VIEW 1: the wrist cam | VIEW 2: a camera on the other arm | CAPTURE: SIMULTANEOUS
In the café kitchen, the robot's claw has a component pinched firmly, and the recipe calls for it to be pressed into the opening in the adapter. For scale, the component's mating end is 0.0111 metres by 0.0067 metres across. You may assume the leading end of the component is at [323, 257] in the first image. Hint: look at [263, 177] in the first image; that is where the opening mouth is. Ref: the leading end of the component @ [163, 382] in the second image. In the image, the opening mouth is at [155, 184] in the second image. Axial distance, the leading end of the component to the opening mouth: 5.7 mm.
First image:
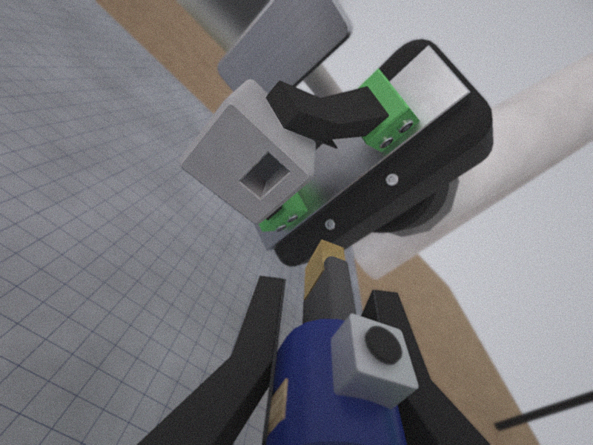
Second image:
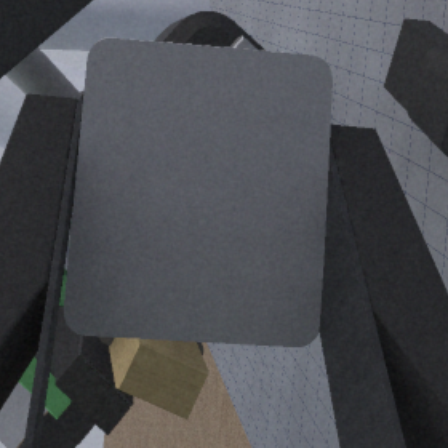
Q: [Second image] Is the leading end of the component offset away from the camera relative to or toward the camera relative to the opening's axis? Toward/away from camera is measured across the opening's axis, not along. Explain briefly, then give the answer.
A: The second image: tip at [163, 382], opening at [155, 184]
The first image: tip at [323, 257], opening at [263, 177]
Let g be the gap along the axis, d the offset away from the second image's camera, and s the offset to the right in the second image
s ≈ -4.9 mm
In the second image it looks -23.9 mm out along the axis: 0.24 g - 0.96 d - 0.12 s = -23.9
In the first image it looks 14.9 mm out along the axis: 0.5 g + 0.57 d + 0.65 s = 14.9
Solving: g = 5.5 mm, d = 26.9 mm
Answer: Away

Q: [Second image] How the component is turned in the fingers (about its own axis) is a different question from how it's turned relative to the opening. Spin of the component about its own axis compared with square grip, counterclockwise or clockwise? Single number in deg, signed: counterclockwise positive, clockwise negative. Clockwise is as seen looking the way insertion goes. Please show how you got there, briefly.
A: Across its tip, its midline runs from [129, 366] to [197, 397]
Square in the fingers, that would run from [135, 356] to [191, 407]
So it's rolled about 16° clockwise
Answer: -16

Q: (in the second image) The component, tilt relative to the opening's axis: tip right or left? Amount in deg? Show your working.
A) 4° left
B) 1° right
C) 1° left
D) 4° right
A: Tip at [163, 382]
10 mm back along its center line: [151, 341]
If it were straight, that would be at [157, 344]
The difference has a component of 4.5 px left
At about 6.66 px/mm, that's 4.5 / 6.66 = 0.7 mm
Its tail end leans asin(0.7 / 10) = 4° that way, so its tip points right
Answer: D

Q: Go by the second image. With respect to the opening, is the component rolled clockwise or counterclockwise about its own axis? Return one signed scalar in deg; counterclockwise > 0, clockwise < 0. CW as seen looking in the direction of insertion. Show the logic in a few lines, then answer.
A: Across its tip, its midline runs from [129, 366] to [197, 397]
Matched to the opening, that would run from [125, 382] to [201, 382]
So it's rolled about 22° counterclockwise
Answer: 22
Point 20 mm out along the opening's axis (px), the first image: [246, 224]
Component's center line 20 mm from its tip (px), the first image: [326, 313]
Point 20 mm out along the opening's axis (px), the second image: [144, 154]
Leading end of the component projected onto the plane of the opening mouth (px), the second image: [168, 407]
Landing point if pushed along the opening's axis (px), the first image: [323, 243]

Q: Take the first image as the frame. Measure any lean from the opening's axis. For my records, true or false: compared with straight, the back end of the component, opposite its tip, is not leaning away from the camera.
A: True

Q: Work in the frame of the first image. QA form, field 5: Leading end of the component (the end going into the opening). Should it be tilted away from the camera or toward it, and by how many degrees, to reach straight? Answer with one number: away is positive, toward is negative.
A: -5°

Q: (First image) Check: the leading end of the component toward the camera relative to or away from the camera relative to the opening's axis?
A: Away

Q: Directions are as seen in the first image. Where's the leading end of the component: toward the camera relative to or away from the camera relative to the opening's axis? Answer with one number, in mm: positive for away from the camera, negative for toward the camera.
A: 19.5
